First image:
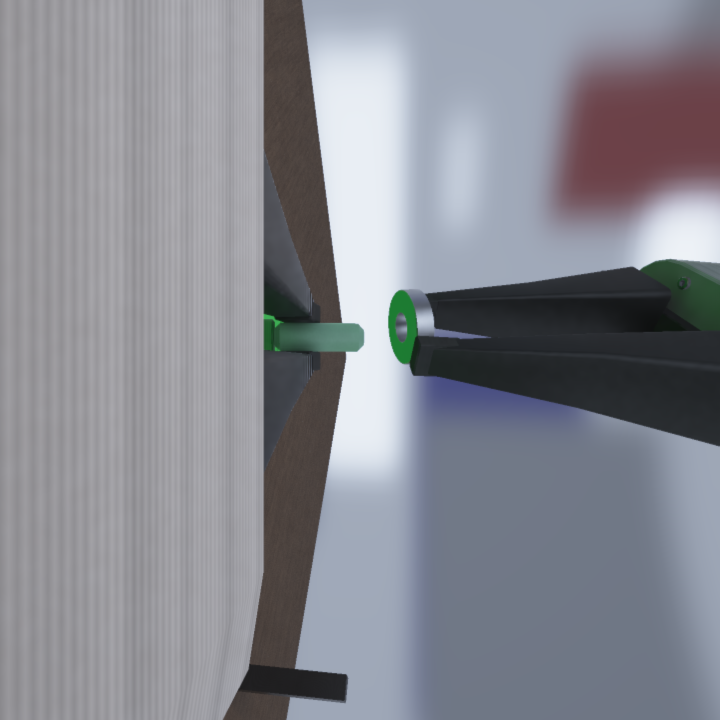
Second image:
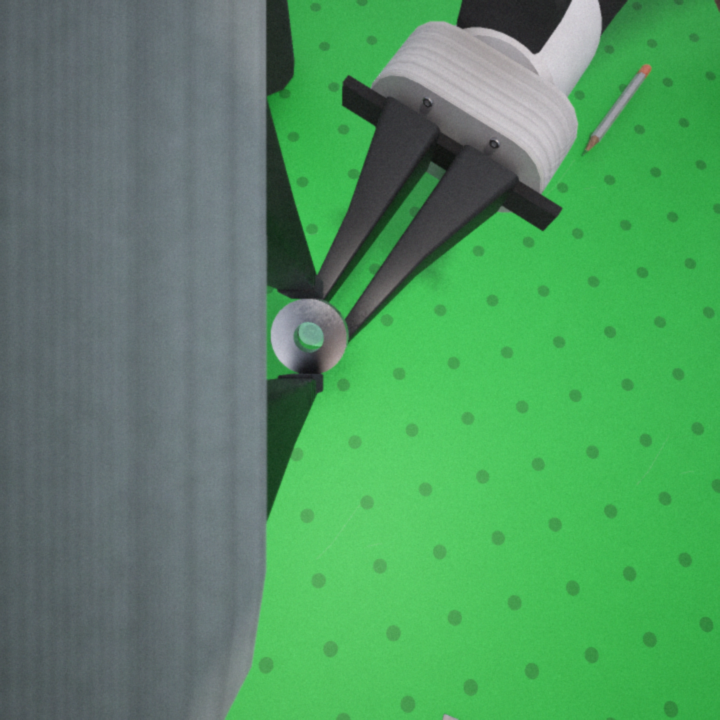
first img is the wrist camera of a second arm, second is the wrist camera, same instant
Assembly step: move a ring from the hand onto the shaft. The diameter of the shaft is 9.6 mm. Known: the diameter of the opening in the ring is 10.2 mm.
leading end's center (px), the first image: [401, 327]
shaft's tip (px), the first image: [363, 337]
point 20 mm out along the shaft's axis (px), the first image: [421, 337]
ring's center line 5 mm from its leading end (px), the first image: [414, 326]
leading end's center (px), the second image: [311, 334]
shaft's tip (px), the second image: [310, 331]
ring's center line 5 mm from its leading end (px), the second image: [309, 337]
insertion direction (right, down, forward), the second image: [0.07, 0.00, 1.00]
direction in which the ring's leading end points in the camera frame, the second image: [0.08, -0.20, 0.98]
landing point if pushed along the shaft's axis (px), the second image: [318, 336]
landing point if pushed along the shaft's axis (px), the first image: [363, 327]
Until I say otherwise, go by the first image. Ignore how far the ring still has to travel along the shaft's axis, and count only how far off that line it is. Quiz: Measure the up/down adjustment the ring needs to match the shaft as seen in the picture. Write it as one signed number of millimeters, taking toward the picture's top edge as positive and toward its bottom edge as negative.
-3 mm
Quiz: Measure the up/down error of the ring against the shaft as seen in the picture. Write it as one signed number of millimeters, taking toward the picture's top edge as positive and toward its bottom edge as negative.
+3 mm
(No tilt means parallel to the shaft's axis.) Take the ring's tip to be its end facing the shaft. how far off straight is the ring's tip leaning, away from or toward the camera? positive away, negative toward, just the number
-10°
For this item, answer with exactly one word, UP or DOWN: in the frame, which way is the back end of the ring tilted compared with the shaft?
UP
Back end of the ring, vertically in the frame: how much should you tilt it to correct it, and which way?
5°, down
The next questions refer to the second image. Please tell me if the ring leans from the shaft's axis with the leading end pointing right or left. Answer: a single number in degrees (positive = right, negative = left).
1
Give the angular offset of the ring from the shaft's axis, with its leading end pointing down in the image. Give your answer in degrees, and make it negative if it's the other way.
-11
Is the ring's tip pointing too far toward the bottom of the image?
No
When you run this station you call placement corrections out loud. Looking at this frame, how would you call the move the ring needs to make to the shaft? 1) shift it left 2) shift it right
1
